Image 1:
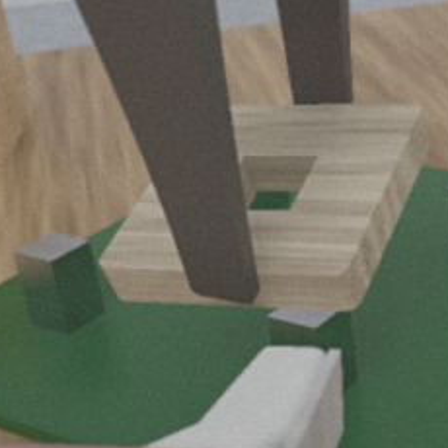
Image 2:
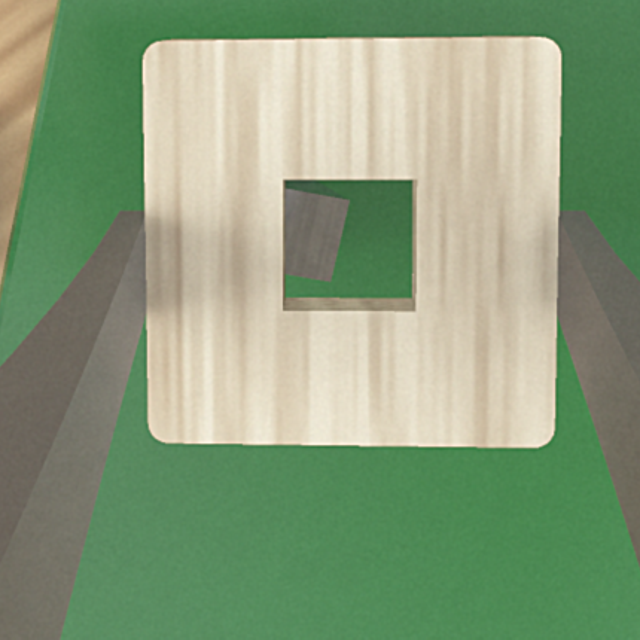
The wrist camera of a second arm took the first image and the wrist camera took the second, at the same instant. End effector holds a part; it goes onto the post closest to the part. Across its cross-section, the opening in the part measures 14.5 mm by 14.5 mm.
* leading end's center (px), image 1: (280, 217)
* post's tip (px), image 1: (308, 309)
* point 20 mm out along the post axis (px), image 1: (295, 208)
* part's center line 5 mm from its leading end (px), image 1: (271, 195)
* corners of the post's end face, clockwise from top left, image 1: (266, 316), (302, 291), (349, 302), (315, 328)
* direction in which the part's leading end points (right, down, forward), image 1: [0.17, 0.68, 0.71]
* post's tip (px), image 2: (300, 234)
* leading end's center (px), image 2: (348, 235)
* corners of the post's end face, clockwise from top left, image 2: (269, 185), (349, 200), (330, 282), (250, 268)
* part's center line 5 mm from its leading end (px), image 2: (349, 241)
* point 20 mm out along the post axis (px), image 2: (348, 269)
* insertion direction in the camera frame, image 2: [-0.21, -0.19, 0.96]
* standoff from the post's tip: 17.6 mm
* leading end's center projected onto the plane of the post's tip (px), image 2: (305, 206)
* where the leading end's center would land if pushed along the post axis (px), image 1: (292, 305)

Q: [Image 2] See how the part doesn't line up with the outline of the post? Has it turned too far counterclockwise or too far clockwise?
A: counterclockwise

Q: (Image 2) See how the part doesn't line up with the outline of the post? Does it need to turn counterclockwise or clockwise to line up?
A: clockwise

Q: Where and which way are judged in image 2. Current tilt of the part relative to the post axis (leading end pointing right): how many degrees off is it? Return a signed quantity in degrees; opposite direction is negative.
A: 17.0

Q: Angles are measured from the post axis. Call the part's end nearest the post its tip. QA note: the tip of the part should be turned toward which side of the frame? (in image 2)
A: Left

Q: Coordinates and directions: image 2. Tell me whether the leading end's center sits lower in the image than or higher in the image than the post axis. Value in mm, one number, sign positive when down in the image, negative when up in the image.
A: -3.5

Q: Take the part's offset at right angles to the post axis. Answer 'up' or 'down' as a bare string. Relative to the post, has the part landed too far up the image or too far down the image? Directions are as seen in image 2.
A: up

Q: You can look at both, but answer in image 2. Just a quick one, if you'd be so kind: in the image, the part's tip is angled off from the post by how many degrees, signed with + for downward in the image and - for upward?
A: +3.8°

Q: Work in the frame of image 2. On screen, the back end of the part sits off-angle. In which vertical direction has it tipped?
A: Up

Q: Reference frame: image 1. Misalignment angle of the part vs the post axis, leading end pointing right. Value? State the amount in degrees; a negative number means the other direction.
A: 11.2

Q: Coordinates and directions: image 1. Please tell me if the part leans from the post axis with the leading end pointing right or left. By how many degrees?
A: right, 11.2°
